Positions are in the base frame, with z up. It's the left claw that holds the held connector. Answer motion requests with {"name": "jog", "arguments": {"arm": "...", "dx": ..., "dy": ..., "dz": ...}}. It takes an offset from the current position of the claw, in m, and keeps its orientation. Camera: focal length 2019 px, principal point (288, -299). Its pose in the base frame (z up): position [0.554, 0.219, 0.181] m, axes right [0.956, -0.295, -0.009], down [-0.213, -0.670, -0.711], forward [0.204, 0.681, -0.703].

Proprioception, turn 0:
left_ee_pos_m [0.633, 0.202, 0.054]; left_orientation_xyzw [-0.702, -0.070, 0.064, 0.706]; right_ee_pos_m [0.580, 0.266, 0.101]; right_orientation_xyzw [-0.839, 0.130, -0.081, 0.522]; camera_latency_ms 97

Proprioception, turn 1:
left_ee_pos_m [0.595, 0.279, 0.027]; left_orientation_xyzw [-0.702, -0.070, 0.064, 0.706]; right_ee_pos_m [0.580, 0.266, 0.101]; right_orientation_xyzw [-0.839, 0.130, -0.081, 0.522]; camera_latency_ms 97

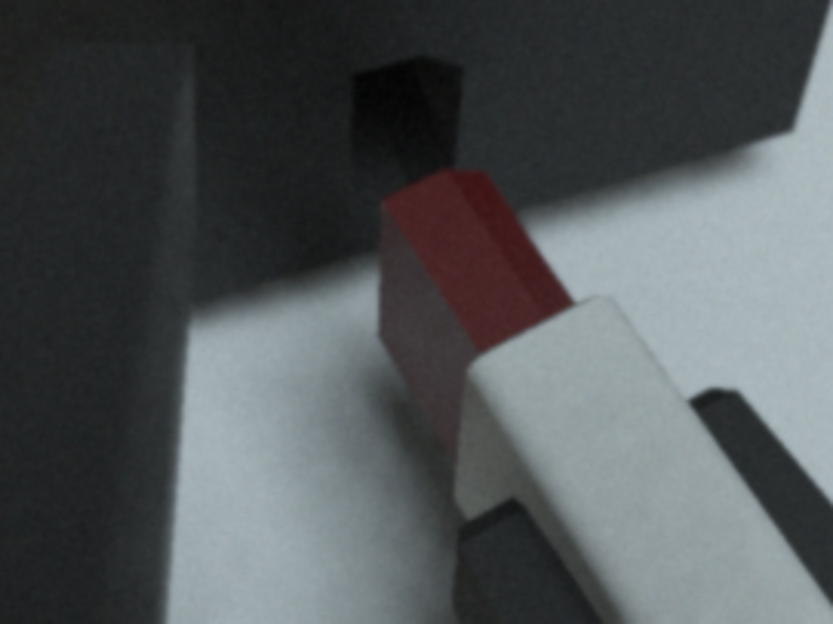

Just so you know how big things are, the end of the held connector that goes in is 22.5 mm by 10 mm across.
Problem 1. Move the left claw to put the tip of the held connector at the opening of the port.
{"name": "jog", "arguments": {"arm": "left", "dx": 0.002, "dy": 0.011, "dz": 0.000}}
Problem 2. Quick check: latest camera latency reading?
97 ms
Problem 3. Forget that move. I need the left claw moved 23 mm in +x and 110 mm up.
{"name": "jog", "arguments": {"arm": "left", "dx": 0.023, "dy": 0.000, "dz": 0.110}}
